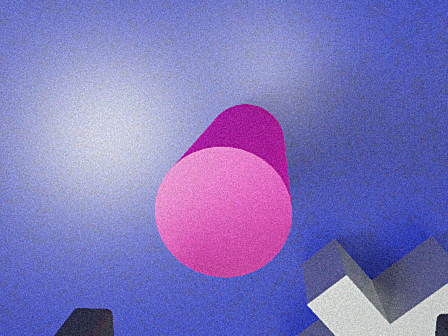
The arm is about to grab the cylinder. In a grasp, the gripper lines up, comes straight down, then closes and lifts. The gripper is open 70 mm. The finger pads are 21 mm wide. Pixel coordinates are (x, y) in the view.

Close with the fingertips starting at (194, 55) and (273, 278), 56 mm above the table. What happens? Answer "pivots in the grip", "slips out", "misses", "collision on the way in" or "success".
success
